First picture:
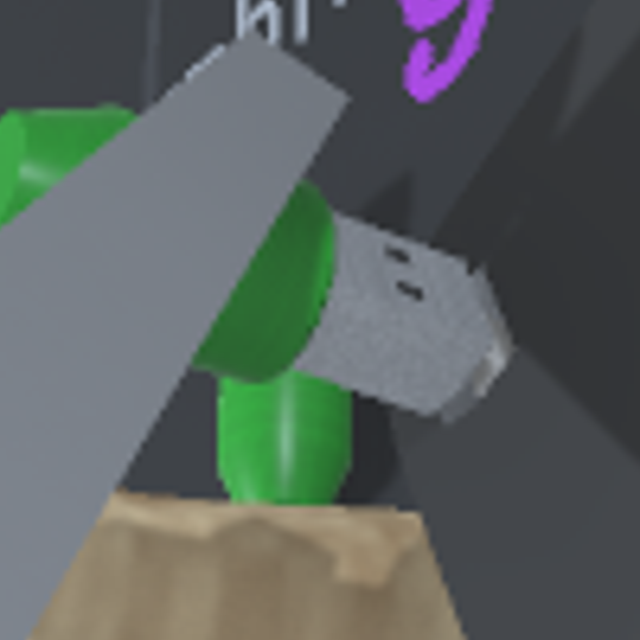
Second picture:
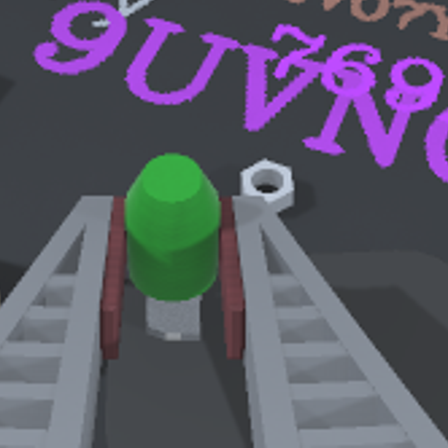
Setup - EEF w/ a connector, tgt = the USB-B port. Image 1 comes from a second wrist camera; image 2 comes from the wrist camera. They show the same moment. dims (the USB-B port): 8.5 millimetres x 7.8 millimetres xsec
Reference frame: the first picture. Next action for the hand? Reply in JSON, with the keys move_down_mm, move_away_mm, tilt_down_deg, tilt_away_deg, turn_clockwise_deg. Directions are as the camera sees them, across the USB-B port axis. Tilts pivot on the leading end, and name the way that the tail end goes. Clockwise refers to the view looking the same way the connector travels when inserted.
{"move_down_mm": 0.1, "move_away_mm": 0.0, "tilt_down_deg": 0, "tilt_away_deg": -1, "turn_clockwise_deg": 0}
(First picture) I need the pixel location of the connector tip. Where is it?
[451, 344]
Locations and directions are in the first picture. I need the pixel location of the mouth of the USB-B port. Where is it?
[465, 351]
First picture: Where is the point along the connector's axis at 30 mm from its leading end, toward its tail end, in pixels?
[18, 185]
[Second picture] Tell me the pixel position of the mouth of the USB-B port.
[173, 316]
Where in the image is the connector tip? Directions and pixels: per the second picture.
[173, 311]
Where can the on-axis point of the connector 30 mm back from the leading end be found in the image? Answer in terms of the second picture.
[172, 185]
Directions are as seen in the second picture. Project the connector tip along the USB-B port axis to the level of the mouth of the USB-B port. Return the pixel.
[173, 315]
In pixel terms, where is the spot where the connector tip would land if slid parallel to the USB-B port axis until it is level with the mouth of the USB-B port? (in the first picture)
[465, 349]
